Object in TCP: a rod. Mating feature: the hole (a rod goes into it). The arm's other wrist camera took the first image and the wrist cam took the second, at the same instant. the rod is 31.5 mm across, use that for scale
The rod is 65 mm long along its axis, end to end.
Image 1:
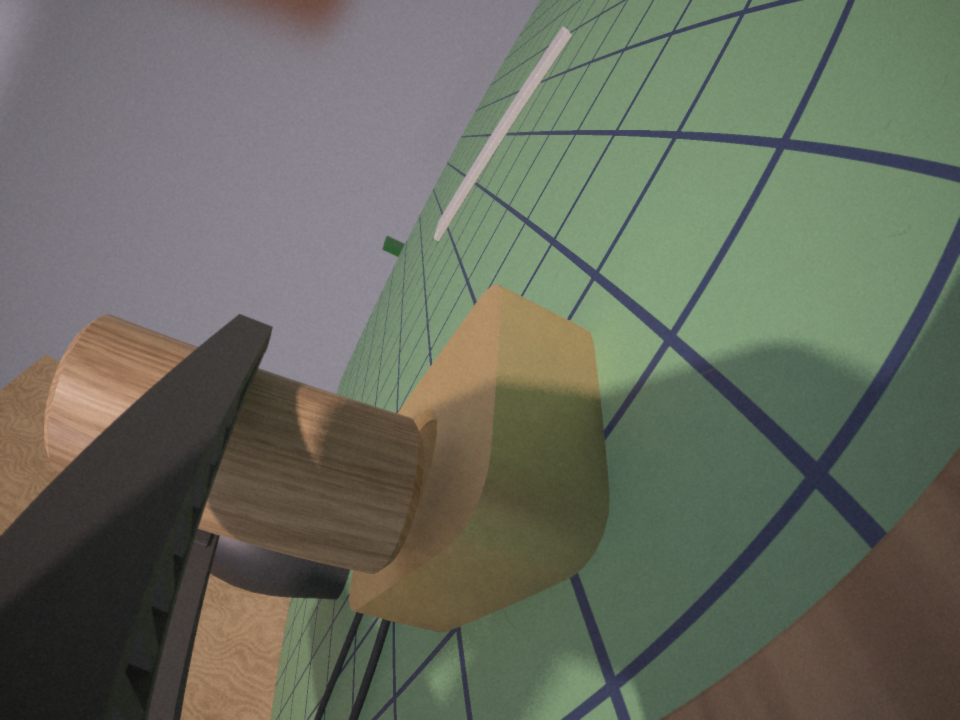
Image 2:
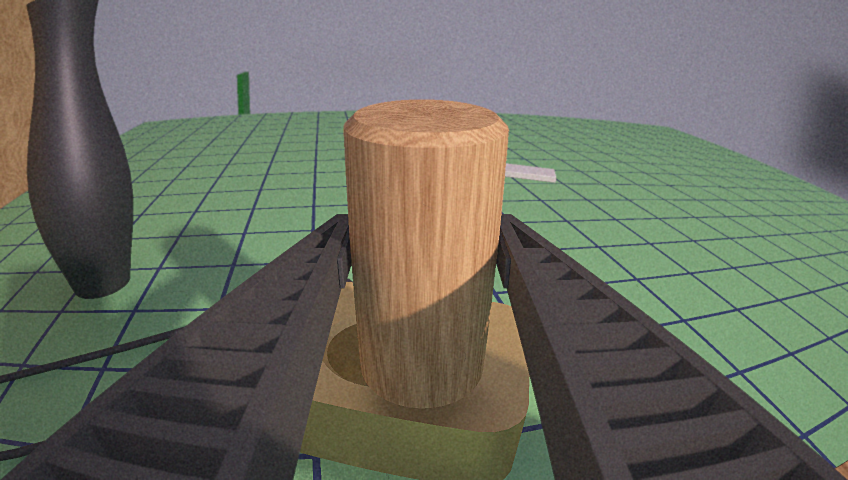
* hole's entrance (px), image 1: (402, 481)
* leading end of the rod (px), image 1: (396, 497)
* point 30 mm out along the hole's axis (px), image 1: (280, 434)
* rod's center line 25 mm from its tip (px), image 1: (271, 462)
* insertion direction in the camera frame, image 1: [0.87, 0.39, 0.30]
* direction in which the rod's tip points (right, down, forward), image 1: [0.88, 0.32, 0.34]
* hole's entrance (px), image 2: (382, 345)
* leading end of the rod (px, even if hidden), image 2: (421, 367)
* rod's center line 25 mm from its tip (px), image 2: (423, 288)
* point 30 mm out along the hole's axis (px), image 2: (382, 253)
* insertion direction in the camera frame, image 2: [-0.05, 0.91, 0.41]
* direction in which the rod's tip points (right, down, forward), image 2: [-0.01, 0.88, 0.48]
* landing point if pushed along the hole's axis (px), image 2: (421, 381)
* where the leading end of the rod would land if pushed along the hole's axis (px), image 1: (419, 504)
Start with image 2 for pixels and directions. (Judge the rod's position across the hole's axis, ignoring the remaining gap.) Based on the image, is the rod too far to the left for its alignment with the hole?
No
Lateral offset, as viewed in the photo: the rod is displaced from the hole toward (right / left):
Right
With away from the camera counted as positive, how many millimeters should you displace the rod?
15.3 mm
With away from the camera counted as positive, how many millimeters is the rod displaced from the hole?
-15.3 mm
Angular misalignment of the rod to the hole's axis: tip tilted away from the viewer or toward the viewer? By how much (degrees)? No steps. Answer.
5° away
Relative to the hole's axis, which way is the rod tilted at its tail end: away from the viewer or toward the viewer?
toward
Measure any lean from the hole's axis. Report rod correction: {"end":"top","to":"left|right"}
{"end":"top","to":"right"}
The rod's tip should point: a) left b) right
a
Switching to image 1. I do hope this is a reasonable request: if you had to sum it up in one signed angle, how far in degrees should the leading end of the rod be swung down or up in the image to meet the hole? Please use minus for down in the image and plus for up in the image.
-5°
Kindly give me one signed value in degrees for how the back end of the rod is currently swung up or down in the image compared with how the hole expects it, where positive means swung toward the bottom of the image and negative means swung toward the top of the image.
+5°
